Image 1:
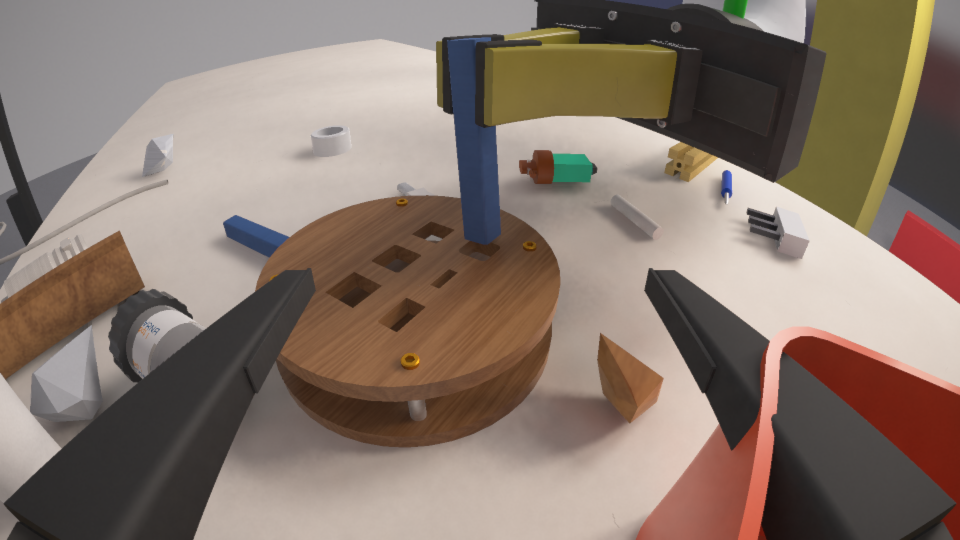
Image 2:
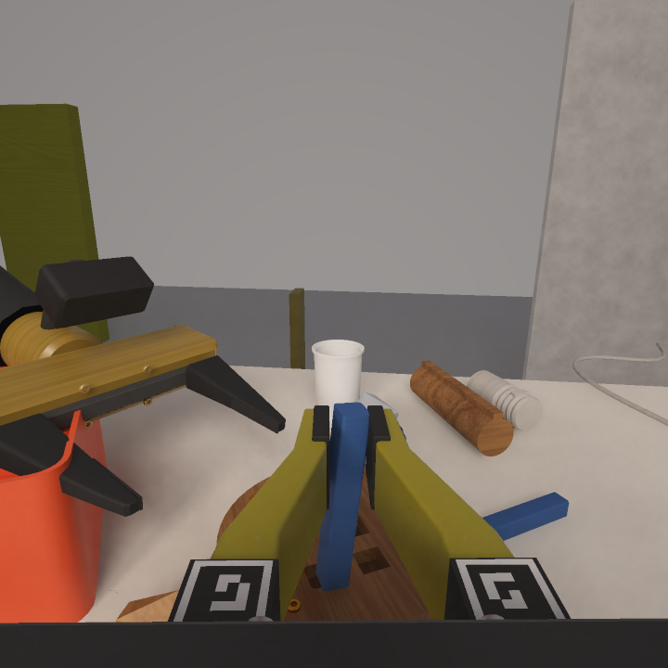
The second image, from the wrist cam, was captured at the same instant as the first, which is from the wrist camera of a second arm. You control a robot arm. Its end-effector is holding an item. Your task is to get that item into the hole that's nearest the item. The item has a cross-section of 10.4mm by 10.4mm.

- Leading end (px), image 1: (482,235)
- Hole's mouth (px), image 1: (479,249)
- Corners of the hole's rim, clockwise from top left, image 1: (456,251), (474,236), (502,246), (484,262)
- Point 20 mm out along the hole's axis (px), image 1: (480,198)
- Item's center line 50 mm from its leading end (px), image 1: (473,98)
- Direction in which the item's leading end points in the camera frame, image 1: [0.06, 0.84, 0.54]
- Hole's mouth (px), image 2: (321,574)
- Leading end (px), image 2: (332,578)
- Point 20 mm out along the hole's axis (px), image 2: (321,530)
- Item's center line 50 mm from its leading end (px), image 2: (346,460)
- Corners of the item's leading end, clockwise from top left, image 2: (314,571), (340,566), (349,586), (323,591)
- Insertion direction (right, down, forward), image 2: [-0.01, 0.96, 0.29]
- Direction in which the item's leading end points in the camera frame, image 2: [-0.10, 0.96, 0.26]
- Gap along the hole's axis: 0.20 cm
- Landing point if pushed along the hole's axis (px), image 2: (332,583)
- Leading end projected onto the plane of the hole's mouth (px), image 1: (482,240)

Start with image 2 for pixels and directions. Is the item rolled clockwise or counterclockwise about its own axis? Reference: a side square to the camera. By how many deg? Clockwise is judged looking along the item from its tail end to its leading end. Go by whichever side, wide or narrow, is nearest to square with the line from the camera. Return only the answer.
Counterclockwise, 25 degrees

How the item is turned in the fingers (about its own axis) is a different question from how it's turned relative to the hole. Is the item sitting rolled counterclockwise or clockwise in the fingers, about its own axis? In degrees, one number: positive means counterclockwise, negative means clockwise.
19

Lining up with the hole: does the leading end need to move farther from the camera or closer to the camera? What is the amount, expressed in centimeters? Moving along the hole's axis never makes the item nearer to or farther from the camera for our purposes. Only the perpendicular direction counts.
Farther, 0.43 cm

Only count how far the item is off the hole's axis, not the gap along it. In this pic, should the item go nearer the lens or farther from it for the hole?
Farther

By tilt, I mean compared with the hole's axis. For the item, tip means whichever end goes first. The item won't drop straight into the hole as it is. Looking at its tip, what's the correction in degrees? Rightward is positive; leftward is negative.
+5°

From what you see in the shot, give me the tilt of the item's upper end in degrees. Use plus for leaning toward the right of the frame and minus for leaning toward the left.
5°

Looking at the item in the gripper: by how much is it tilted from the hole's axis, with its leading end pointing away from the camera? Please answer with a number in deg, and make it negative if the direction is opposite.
-1
